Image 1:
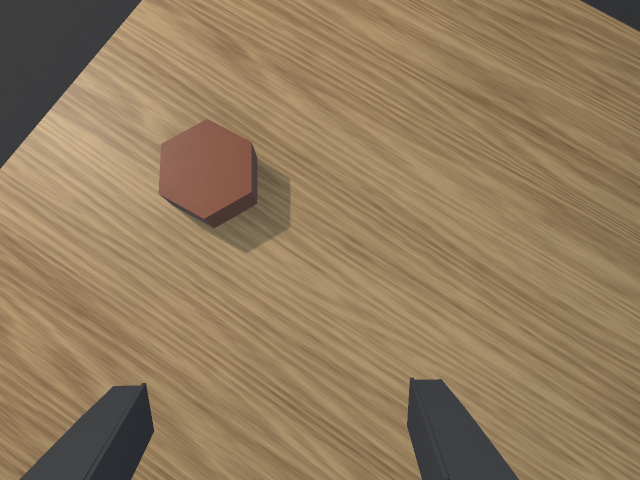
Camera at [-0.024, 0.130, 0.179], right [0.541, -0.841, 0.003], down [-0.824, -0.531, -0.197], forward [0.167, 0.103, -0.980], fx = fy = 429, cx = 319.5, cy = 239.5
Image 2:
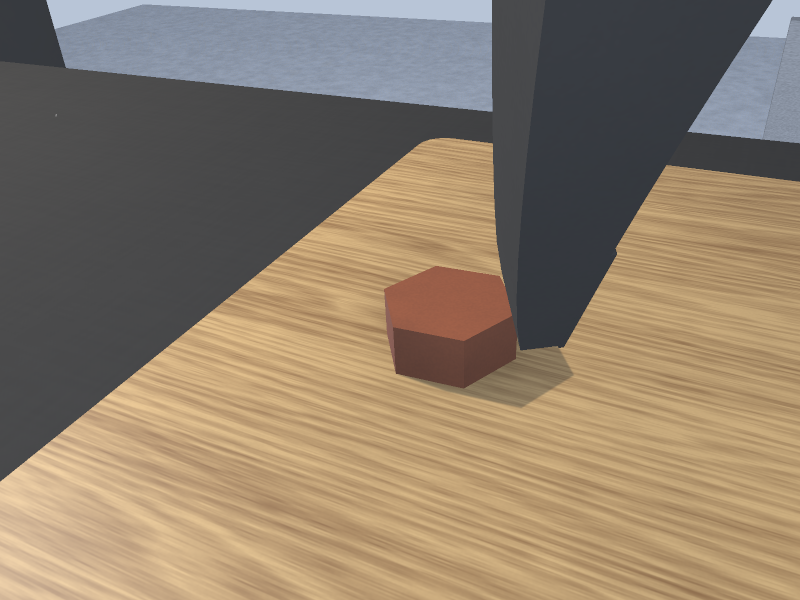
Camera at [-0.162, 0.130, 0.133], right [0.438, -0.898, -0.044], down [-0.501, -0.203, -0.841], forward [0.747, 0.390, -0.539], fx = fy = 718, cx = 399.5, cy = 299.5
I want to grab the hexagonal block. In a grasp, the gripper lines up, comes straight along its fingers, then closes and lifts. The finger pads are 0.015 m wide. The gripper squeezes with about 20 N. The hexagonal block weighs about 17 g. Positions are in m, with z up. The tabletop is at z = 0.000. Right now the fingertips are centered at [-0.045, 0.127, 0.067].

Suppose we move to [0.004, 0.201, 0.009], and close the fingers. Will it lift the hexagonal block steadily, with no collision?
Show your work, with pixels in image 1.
Open fingertips: [132, 175] and [286, 172]
Their height above the table: 0.009 m
Way in: clear.
The fingers overlap it by 0.013 m from their tips.
Width at the pads: 0.036 m
Once gripped, the pads press on it head-on.
Weight: about 17 g
Center of mass: [210, 174]
The pads can hold that.
Answer: Yes.

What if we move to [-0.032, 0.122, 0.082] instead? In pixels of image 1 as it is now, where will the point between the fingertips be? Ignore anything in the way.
[327, 376]

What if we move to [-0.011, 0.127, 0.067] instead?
[351, 289]

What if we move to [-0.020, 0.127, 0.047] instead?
[331, 319]
